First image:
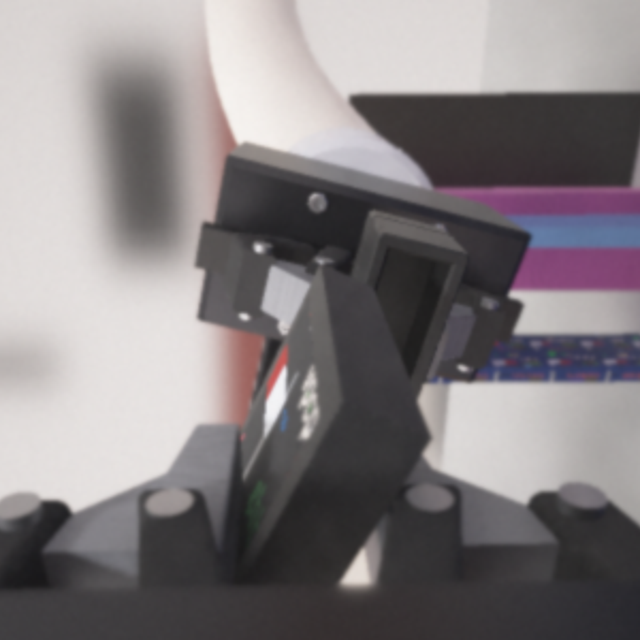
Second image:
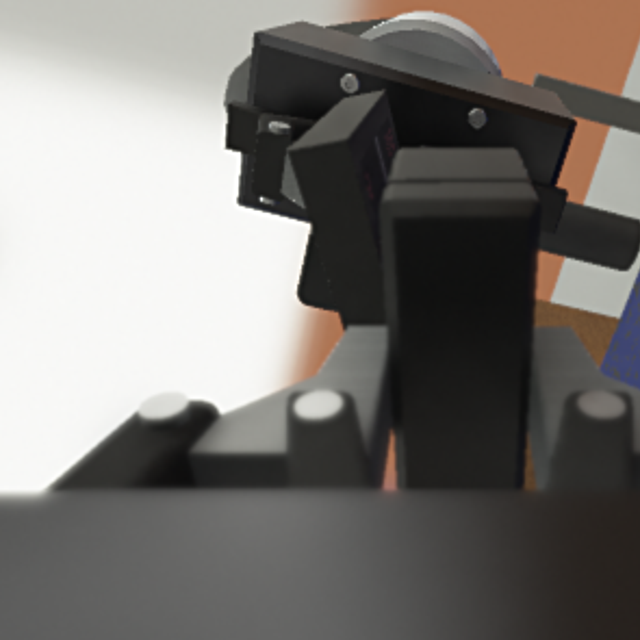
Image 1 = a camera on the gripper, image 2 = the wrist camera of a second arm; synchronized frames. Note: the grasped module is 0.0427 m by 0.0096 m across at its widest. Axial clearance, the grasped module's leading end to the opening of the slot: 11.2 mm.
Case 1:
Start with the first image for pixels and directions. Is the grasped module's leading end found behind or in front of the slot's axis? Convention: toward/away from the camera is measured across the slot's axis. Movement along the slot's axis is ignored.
in front
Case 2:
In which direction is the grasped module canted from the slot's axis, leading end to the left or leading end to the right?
left
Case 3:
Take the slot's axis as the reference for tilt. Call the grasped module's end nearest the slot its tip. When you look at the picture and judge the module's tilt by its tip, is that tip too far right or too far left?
The tip is too far left.
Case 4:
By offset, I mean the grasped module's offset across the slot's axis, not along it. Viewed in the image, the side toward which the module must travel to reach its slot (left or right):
Right
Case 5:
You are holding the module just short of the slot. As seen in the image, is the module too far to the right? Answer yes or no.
No
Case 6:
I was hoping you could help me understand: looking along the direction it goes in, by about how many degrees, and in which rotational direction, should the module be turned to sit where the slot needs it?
11° counterclockwise
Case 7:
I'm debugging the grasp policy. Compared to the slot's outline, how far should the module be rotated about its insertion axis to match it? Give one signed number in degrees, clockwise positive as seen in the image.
-11°
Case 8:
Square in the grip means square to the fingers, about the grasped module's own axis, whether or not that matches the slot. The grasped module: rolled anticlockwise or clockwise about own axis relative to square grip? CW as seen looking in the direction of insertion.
clockwise
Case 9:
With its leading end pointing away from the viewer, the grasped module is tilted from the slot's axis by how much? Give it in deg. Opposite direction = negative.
-1
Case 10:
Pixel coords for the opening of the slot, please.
(384, 369)
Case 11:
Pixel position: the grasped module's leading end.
(292, 382)
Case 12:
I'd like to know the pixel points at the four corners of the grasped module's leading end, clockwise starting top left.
(320, 263), (372, 287), (269, 483), (223, 466)
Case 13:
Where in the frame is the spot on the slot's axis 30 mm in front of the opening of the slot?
(402, 446)
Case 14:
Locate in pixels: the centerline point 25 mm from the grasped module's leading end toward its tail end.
(293, 455)
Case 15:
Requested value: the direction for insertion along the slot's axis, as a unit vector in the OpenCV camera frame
[0.03, -0.44, 0.90]
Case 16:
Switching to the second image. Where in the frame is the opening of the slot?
(457, 311)
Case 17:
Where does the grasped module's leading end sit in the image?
(353, 271)
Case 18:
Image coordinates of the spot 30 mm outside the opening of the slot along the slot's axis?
(455, 242)
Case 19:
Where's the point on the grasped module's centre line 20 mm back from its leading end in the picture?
(369, 230)
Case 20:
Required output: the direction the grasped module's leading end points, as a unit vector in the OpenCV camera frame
[-0.02, 0.47, -0.88]
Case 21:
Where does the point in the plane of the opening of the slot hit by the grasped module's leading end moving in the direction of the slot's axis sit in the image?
(344, 299)
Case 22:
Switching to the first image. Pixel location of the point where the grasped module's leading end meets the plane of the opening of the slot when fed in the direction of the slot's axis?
(294, 359)
